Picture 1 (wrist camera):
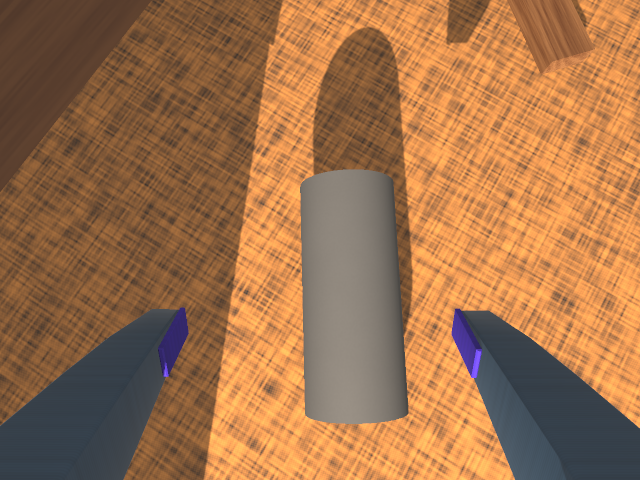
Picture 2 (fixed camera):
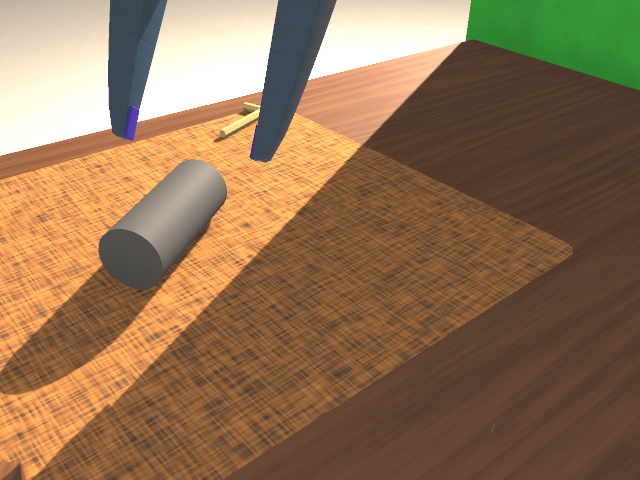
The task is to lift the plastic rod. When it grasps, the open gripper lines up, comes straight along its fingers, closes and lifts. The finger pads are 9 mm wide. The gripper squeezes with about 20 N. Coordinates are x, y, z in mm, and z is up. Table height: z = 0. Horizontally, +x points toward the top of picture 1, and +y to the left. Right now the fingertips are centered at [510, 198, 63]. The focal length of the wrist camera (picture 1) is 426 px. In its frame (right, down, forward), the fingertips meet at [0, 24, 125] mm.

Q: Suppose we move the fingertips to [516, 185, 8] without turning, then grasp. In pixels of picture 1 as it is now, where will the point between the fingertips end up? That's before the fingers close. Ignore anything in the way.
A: [349, 308]

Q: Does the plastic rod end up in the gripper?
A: Yes.

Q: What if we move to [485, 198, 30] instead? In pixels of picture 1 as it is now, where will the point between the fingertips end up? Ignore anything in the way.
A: [320, 394]

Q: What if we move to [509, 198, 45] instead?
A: [320, 323]

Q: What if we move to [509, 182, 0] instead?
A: [356, 324]

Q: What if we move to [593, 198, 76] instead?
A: [320, 41]

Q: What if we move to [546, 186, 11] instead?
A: [348, 238]

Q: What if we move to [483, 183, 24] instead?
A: [358, 396]

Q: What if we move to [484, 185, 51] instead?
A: [360, 406]
